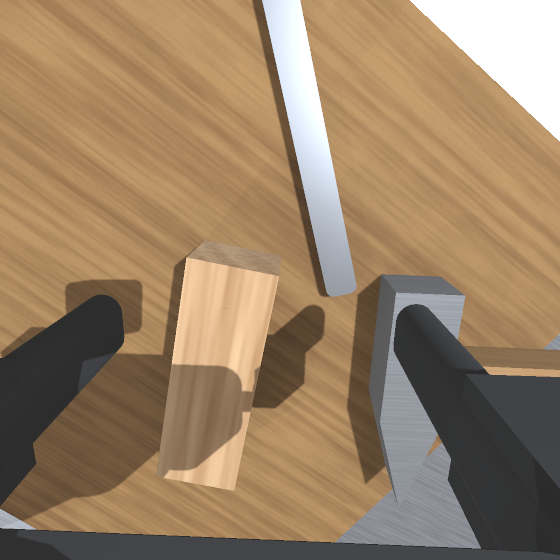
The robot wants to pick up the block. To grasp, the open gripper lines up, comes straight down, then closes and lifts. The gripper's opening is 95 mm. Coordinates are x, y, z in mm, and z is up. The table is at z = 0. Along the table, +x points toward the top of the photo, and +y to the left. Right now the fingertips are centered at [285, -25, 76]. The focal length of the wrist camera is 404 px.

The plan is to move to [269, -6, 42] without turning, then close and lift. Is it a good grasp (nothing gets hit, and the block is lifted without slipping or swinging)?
No.

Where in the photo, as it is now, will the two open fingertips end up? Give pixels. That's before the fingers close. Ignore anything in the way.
[116, 325] and [328, 332]
